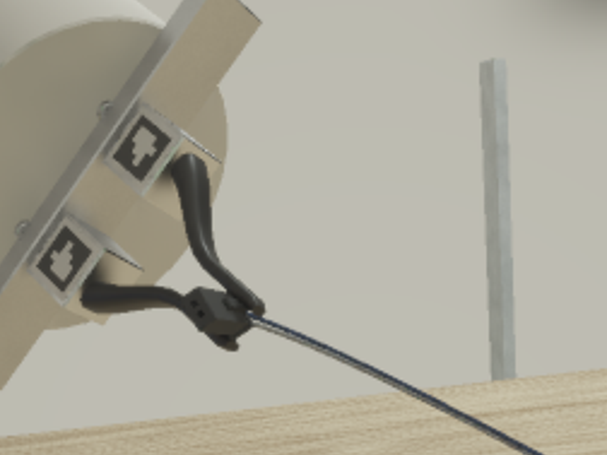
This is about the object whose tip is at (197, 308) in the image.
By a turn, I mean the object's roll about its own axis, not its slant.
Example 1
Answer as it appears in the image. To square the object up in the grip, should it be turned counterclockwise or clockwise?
Counterclockwise
